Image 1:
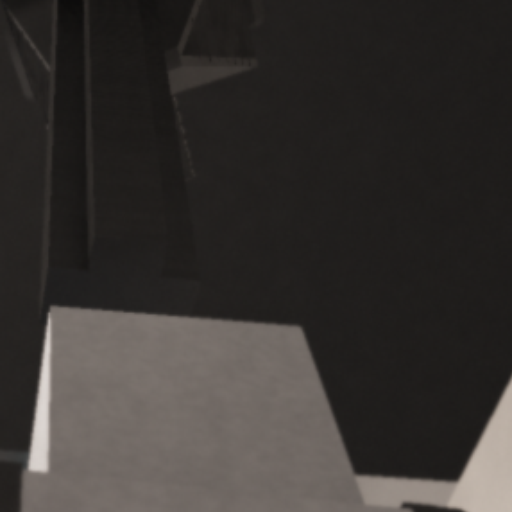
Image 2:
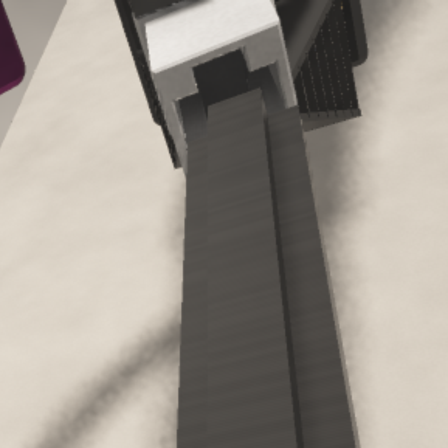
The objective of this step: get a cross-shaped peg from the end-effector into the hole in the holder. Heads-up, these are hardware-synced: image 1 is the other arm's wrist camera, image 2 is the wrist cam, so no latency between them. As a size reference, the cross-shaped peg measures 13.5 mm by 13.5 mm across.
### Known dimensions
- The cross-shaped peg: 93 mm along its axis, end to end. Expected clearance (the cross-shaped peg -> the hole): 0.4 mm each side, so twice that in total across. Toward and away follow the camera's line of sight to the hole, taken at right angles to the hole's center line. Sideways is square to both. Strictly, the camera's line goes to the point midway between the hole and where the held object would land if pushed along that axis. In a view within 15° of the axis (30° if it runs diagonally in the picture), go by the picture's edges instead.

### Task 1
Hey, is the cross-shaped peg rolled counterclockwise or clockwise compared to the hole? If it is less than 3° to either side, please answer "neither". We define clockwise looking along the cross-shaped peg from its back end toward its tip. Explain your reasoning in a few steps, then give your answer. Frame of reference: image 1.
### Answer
Across its tip, its midline runs from (43, 296) to (192, 310)
Matched to the hole, that would run from (43, 297) to (193, 309)
So it's rolled about 1° counterclockwise
So: neither
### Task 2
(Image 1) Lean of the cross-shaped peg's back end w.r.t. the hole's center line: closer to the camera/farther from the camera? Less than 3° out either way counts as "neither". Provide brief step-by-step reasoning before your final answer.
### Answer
Tip at (117, 303)
50 mm back along its center line: (105, 75)
If it were straight, that would be at (101, 113)
The difference has a component of 36.5 px closer to the camera
At about 7.63 px/mm, that's 36.5 / 7.63 = 4.8 mm
Its back end leans asin(4.8 / 50) = 6° that way, so its tip points farther from the camera
So: Closer
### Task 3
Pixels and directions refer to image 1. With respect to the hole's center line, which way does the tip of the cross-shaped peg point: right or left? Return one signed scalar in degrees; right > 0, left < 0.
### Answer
-1
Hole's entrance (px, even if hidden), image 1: (151, 411)
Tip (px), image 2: (247, 147)
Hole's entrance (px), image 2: (230, 106)
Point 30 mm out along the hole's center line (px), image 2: (260, 207)
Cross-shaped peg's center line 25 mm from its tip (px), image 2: (255, 255)
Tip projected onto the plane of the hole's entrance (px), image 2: (231, 93)
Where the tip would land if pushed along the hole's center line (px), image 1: (127, 415)
